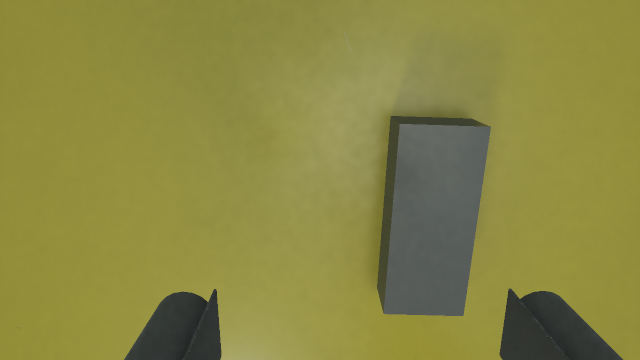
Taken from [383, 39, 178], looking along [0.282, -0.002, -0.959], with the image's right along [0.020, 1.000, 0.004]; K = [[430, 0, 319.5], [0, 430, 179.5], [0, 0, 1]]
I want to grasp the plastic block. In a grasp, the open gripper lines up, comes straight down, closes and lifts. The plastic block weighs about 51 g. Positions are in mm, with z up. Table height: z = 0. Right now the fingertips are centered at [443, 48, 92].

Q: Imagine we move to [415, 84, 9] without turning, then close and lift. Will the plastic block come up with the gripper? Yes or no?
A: Yes

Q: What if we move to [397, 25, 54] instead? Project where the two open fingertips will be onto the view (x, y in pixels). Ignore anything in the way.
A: [155, 106] and [386, 106]

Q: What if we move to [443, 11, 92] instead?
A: [62, 326] and [346, 325]
